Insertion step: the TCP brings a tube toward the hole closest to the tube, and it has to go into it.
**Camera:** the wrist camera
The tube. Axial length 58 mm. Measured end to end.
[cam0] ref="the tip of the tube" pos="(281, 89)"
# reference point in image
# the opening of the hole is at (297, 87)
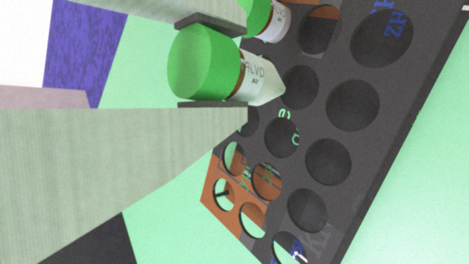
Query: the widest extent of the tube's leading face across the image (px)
11 px
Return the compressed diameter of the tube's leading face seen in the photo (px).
8 px
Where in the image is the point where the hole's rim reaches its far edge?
(279, 84)
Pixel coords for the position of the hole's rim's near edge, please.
(318, 90)
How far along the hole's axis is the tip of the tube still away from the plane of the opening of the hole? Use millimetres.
14.3 mm
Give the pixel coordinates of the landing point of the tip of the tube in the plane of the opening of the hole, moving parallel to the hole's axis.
(295, 91)
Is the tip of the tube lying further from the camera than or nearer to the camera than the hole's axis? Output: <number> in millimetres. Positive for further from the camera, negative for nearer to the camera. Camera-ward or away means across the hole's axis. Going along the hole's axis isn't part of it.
0.8
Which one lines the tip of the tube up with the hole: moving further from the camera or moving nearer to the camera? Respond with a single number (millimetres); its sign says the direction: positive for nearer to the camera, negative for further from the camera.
0.8
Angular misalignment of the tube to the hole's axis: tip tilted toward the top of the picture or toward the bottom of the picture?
Down
